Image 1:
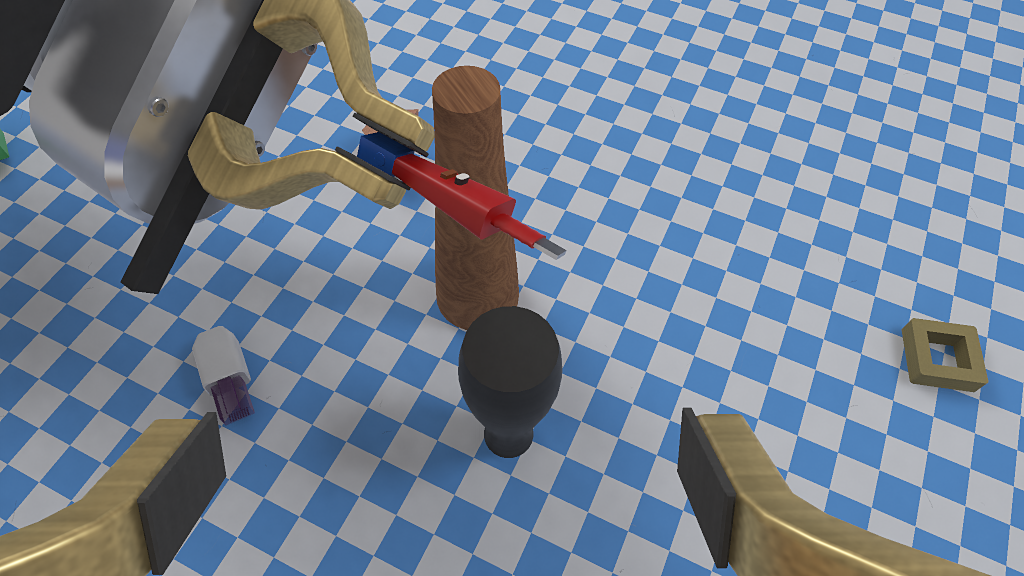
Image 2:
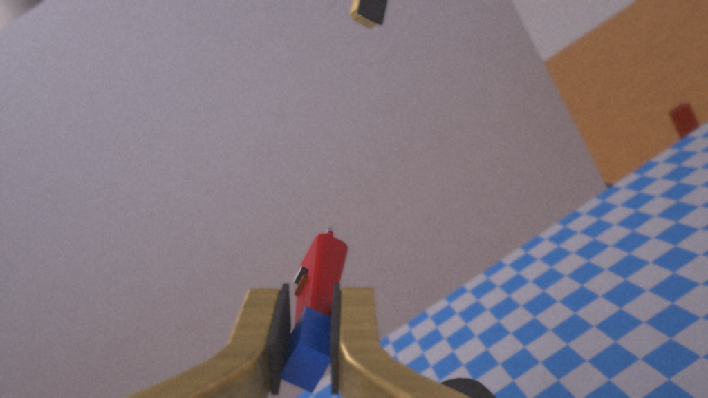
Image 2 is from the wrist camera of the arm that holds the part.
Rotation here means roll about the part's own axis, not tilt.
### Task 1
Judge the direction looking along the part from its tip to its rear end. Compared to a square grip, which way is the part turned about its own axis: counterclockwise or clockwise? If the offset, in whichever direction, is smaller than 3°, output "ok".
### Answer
counterclockwise
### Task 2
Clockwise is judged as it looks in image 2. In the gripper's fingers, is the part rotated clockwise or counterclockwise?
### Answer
clockwise
